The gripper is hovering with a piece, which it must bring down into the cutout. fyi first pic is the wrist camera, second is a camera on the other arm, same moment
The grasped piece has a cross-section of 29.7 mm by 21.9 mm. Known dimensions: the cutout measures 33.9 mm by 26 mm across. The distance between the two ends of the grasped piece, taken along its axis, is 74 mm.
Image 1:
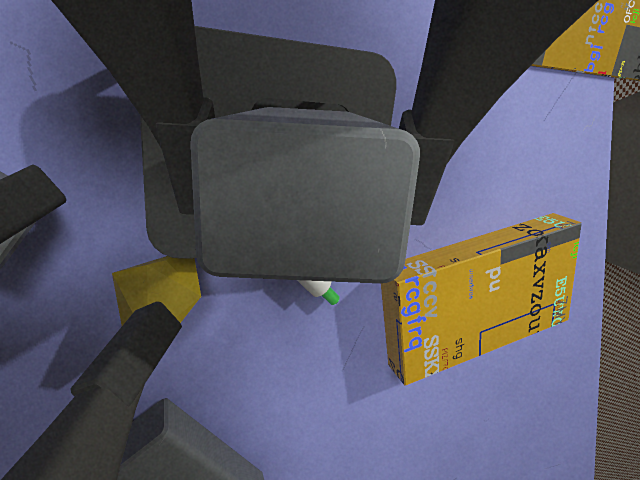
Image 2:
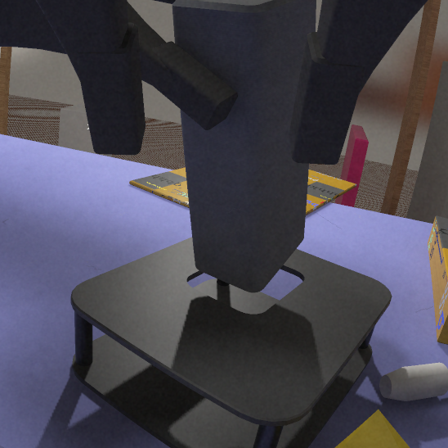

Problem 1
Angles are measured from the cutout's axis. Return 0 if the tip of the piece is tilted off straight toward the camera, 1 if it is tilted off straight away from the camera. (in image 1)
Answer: 1
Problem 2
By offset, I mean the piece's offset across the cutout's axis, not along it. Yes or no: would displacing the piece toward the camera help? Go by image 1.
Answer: No
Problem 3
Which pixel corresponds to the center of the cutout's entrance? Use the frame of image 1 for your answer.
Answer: [301, 142]
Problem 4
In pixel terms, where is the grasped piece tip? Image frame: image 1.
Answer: [306, 146]
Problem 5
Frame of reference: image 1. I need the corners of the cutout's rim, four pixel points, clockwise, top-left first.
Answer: [251, 96], [352, 105], [344, 182], [248, 180]
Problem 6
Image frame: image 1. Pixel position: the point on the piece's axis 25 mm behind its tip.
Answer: [306, 157]
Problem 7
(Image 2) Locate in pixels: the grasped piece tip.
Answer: [251, 253]
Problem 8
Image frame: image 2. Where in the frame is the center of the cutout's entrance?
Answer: [248, 278]
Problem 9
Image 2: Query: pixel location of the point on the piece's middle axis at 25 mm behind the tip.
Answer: [250, 180]
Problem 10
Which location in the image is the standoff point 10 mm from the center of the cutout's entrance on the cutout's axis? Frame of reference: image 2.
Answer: [253, 249]
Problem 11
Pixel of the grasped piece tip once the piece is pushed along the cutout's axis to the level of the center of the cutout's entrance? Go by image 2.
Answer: [246, 280]
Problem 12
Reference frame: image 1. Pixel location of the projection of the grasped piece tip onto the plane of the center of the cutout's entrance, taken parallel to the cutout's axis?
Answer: [298, 142]
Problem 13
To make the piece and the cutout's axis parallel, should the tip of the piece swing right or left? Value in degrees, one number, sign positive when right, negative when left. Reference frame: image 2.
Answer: -8.1
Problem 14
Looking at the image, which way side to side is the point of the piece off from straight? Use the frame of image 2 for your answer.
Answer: Right
